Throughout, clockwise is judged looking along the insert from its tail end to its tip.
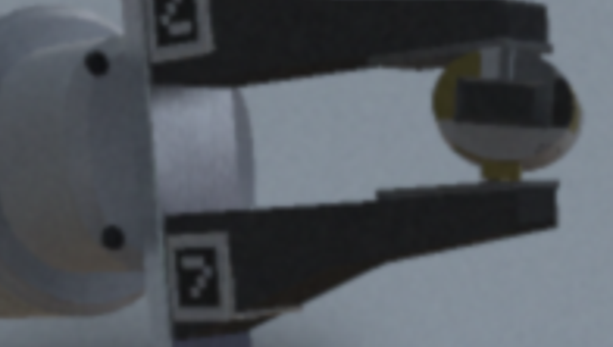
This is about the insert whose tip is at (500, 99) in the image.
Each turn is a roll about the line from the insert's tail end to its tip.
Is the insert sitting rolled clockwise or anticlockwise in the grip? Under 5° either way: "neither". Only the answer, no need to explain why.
anticlockwise
